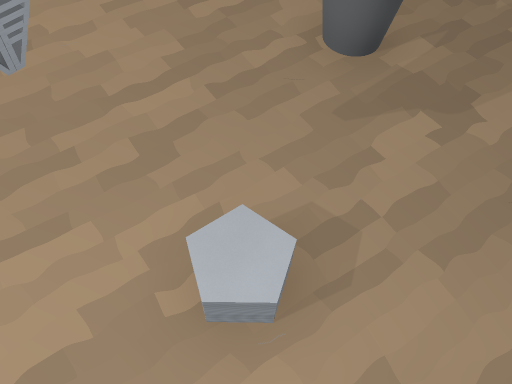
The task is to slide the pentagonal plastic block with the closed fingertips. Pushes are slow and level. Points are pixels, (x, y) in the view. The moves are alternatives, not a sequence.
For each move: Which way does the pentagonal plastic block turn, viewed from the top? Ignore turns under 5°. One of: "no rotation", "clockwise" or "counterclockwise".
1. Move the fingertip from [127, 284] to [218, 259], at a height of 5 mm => clockwise
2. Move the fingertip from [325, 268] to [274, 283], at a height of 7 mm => clockwise
